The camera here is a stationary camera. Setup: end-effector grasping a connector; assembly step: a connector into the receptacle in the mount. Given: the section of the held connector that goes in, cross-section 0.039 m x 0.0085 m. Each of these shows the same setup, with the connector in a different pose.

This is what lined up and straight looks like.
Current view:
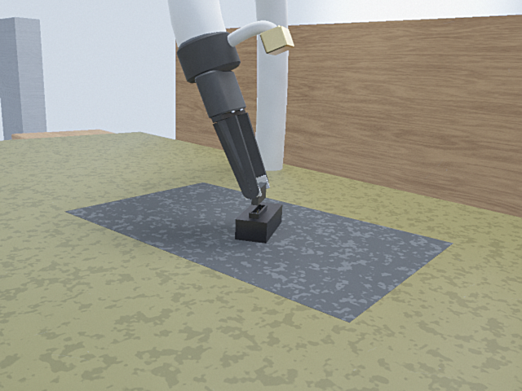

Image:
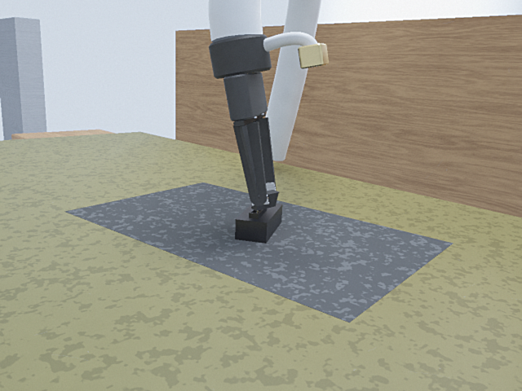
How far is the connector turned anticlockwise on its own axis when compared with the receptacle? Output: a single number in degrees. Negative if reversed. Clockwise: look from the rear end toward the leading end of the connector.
-25

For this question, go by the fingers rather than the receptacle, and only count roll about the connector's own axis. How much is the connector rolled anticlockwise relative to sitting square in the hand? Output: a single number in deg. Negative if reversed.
-24

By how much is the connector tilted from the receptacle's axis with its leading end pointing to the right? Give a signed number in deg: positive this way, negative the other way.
-10
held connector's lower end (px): [263, 207]
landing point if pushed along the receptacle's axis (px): [263, 208]

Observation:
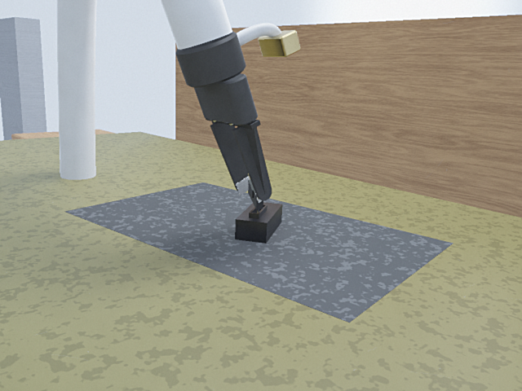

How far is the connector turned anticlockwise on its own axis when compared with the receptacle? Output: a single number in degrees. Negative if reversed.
+32

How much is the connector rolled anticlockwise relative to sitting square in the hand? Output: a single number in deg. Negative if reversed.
-22

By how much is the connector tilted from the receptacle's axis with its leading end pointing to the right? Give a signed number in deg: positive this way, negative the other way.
+1
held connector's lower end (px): [255, 201]
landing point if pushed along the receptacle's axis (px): [255, 207]

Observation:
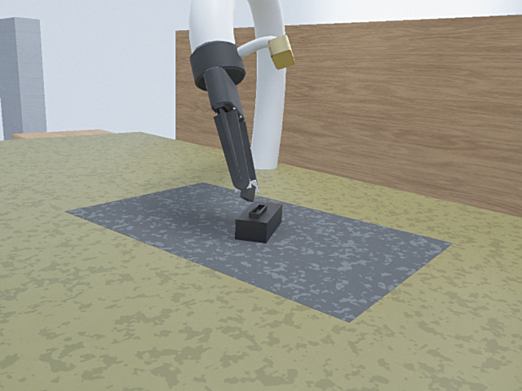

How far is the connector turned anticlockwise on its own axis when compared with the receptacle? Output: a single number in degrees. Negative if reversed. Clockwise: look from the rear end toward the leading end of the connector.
0

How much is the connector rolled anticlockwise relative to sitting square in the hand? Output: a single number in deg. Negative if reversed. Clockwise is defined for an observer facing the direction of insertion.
0

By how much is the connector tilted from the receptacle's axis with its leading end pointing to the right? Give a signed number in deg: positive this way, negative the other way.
-7
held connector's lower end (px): [246, 199]
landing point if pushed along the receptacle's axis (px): [246, 207]

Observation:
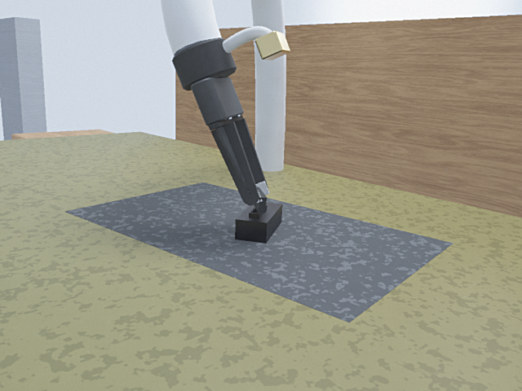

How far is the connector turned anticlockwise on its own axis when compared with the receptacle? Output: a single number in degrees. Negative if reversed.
+29

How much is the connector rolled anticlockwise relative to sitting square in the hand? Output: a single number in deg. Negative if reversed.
+29

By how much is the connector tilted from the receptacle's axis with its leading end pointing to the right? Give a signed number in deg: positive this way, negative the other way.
-1
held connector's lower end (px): [258, 207]
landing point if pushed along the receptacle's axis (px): [258, 209]

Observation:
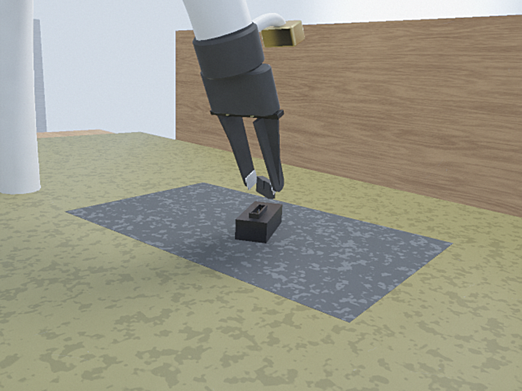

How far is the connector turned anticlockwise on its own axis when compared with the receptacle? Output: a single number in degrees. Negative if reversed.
+38

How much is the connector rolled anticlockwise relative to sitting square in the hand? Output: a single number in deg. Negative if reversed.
-30

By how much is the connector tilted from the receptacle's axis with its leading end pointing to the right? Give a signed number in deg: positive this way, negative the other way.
0
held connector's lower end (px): [265, 195]
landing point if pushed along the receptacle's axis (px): [264, 209]

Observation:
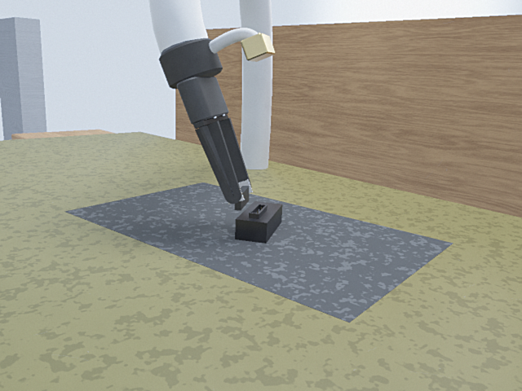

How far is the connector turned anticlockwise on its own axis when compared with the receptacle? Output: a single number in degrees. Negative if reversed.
+1

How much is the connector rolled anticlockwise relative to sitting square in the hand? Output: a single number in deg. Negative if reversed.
0

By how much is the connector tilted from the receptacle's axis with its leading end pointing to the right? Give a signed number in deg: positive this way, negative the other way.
+3
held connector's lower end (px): [242, 205]
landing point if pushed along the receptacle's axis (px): [241, 206]

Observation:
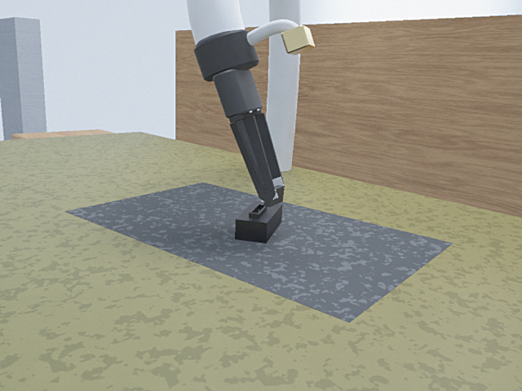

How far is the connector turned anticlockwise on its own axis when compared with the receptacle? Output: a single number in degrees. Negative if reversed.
-11

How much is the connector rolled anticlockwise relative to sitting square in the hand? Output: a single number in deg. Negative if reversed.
-11

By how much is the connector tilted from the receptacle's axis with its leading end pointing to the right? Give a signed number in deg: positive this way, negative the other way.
-3
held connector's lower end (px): [273, 203]
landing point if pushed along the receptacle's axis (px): [273, 212]
